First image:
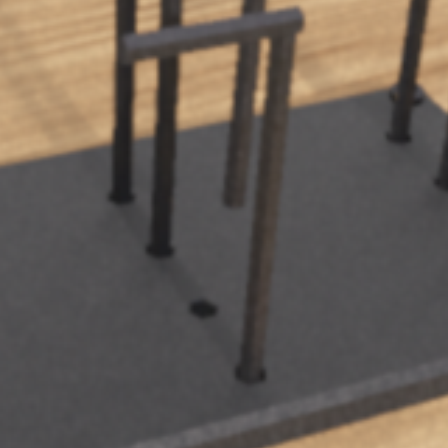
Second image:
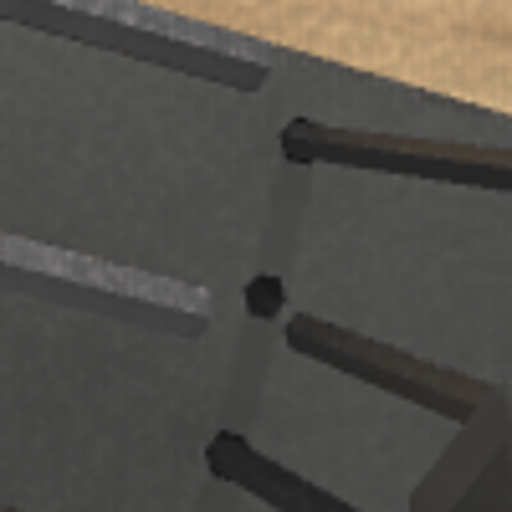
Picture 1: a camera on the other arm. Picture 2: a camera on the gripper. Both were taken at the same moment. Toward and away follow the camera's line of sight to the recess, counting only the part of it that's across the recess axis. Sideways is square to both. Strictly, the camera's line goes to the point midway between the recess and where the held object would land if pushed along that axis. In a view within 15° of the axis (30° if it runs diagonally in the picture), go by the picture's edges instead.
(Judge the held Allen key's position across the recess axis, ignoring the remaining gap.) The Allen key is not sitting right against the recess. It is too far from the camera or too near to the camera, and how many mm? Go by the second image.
Too near to the camera, by 4.1 mm.
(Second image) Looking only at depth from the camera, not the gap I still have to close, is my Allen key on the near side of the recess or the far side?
It's on the near side.
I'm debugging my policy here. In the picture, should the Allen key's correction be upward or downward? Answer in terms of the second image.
Upward
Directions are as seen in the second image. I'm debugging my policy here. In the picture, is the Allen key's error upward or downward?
Downward
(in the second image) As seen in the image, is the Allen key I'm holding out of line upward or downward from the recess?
downward
